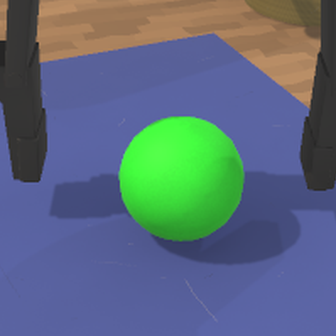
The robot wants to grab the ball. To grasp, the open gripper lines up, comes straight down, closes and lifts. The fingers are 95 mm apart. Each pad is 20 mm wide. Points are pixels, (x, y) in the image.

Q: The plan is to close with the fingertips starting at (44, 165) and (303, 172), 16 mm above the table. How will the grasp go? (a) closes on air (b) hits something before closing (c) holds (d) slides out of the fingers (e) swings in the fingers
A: c
